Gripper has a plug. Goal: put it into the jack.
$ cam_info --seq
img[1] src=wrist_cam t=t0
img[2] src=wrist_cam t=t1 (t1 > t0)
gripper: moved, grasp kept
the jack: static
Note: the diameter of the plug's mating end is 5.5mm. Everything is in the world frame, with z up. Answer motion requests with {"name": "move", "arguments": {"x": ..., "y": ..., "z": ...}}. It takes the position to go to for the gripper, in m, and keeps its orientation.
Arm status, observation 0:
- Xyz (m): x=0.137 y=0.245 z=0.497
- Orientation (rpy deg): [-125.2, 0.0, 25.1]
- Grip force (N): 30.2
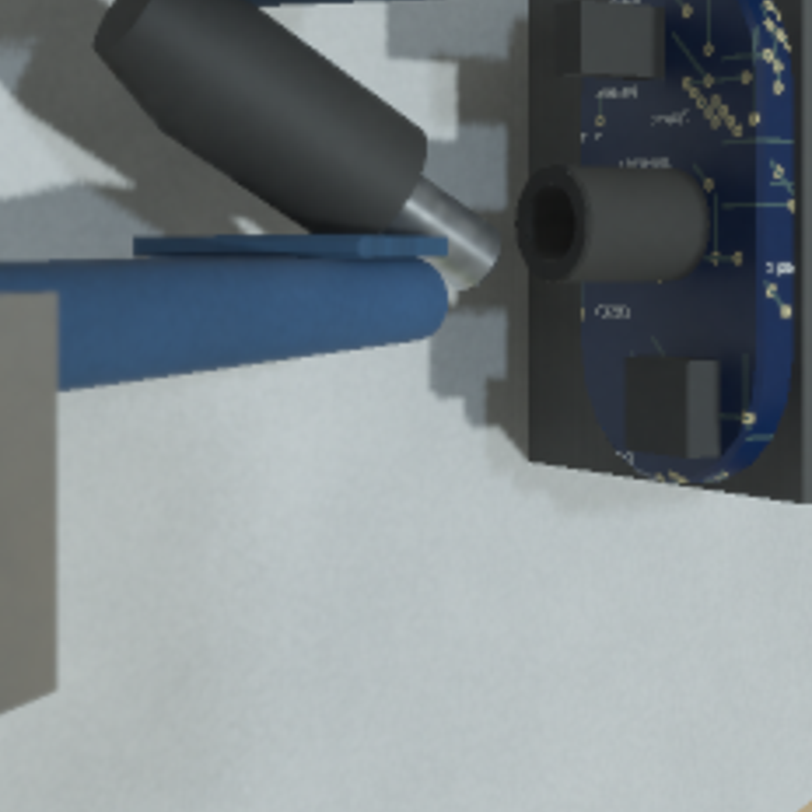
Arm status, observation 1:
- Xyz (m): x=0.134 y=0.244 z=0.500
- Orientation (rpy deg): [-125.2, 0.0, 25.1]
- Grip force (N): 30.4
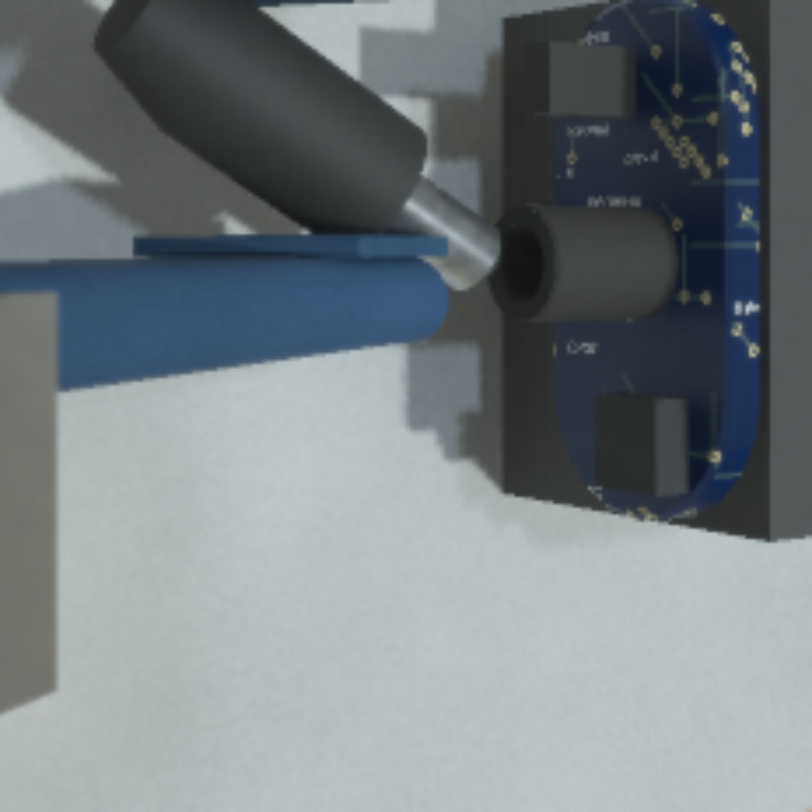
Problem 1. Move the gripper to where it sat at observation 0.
{"name": "move", "arguments": {"x": 0.137, "y": 0.245, "z": 0.497}}
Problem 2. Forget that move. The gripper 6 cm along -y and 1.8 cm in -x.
{"name": "move", "arguments": {"x": 0.116, "y": 0.184, "z": 0.500}}
